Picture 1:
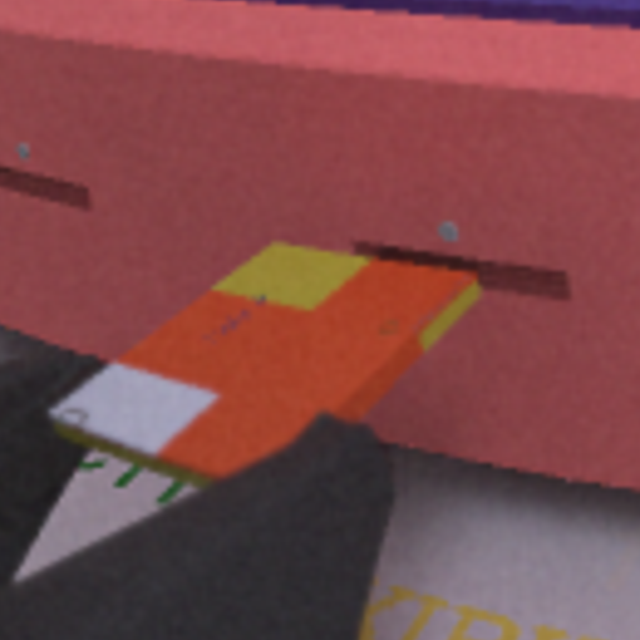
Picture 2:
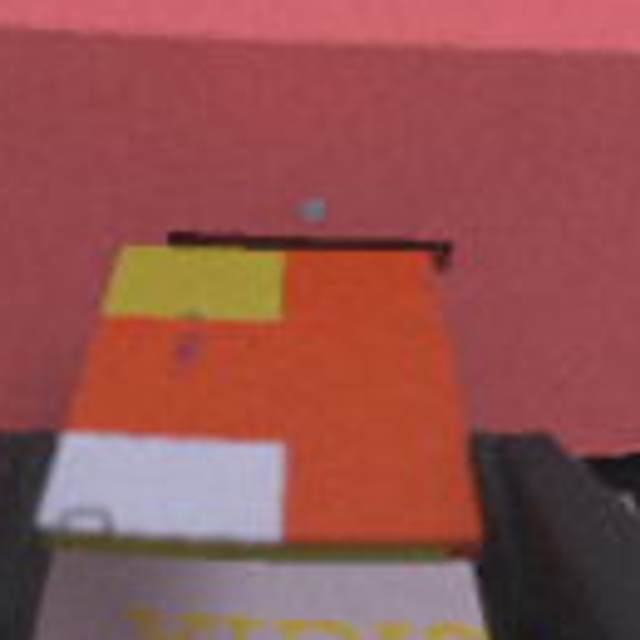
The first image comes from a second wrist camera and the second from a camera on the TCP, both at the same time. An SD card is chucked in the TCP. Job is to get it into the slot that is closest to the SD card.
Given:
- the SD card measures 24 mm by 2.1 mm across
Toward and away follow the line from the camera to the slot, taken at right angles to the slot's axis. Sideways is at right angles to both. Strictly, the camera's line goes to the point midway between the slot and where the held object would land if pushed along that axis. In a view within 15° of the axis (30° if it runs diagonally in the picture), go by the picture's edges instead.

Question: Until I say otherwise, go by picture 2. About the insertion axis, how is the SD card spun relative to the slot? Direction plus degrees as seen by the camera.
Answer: CCW 2°

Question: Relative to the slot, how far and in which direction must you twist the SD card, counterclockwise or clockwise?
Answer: Twist it 2° clockwise.

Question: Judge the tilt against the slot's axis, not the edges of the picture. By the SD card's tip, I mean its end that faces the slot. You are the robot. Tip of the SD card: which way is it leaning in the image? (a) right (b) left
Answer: a

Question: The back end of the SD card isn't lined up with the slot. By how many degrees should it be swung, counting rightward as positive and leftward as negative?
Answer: +2°

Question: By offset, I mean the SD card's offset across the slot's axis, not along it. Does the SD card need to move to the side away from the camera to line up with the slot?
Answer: Yes

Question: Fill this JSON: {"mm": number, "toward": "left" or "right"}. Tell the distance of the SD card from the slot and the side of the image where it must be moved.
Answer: {"mm": 3, "toward": "right"}

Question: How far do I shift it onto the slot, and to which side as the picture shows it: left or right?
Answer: 3 mm to the right
